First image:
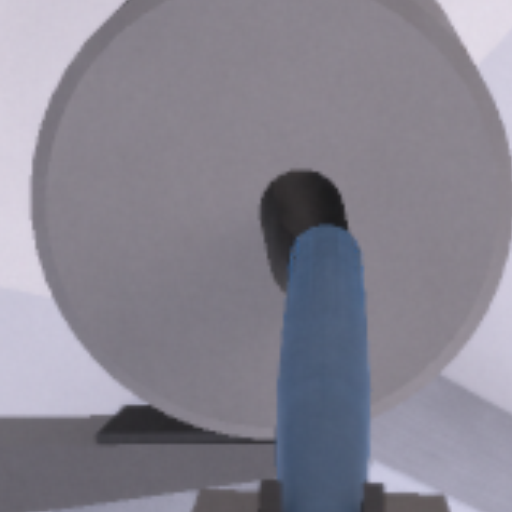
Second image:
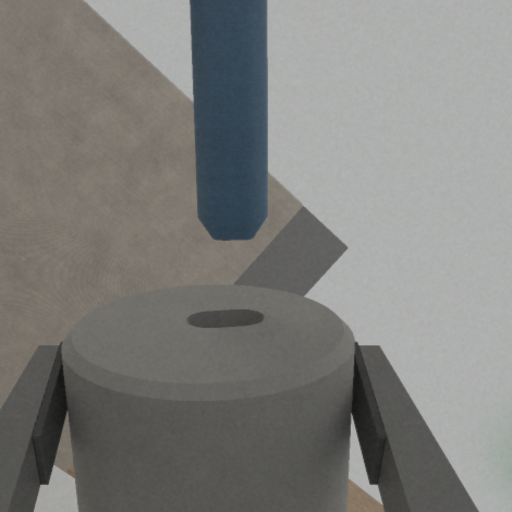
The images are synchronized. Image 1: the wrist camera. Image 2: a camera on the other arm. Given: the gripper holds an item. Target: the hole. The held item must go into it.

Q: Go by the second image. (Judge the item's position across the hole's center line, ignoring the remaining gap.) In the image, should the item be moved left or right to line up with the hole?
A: Left
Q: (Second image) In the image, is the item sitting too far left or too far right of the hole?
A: Right
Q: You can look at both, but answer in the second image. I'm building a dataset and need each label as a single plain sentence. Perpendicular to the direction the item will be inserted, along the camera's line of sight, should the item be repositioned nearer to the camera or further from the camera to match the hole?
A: It should be repositioned nearer to the camera.
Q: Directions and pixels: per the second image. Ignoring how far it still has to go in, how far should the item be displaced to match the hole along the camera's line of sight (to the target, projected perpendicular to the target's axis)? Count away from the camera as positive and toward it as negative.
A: -2.0 mm
